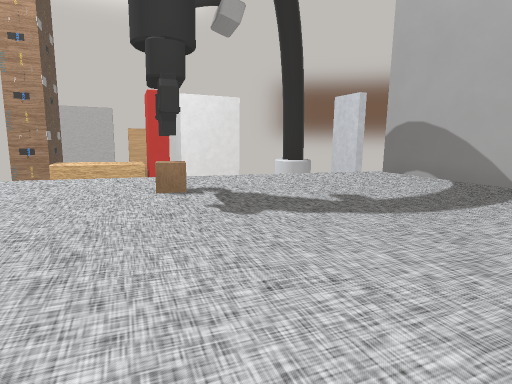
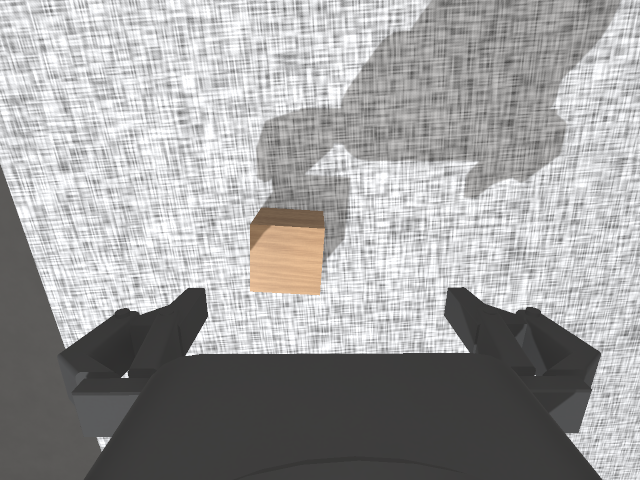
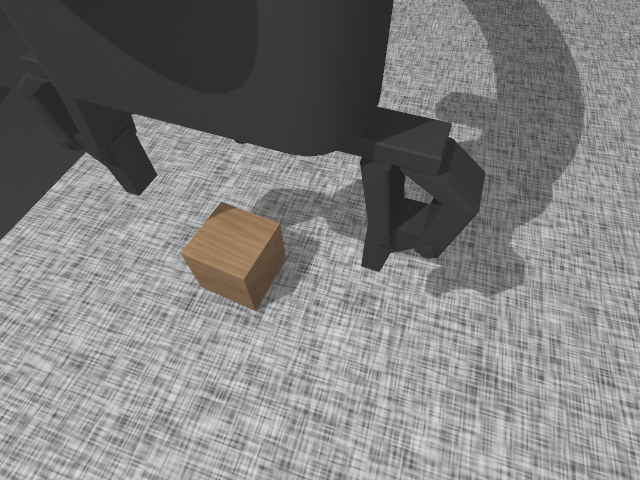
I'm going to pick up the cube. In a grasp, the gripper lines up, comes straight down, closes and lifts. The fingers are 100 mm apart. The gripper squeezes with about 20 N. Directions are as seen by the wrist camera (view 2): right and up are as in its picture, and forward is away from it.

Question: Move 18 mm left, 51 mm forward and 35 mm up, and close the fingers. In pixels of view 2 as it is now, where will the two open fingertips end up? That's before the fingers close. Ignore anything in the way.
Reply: (203, 223) and (380, 223)

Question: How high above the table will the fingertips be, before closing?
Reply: 9 mm

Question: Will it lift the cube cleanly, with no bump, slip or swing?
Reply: Yes

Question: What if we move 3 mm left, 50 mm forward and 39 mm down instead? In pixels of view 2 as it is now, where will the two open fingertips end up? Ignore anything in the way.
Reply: (231, 355) and (408, 354)

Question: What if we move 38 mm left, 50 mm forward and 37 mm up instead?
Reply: (167, 219) and (345, 219)
